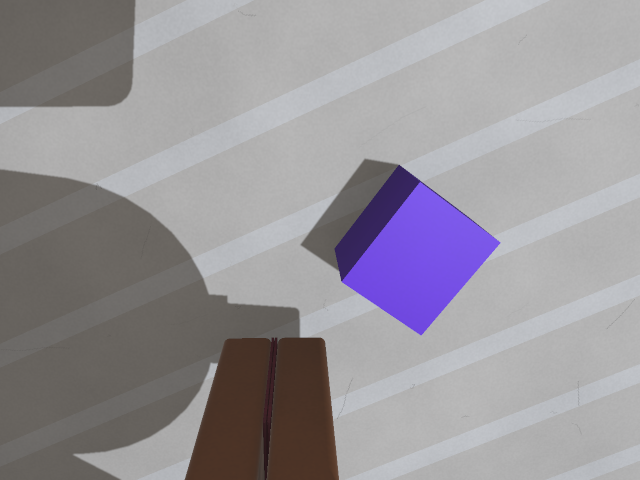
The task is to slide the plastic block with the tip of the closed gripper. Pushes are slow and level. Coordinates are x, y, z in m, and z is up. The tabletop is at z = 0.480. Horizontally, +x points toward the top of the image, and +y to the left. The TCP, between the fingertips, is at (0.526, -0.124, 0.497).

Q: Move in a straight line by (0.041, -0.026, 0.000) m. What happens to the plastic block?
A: It slides, and turns clockwise by about 55° (seen from above).

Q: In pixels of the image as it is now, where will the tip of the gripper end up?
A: (377, 219)
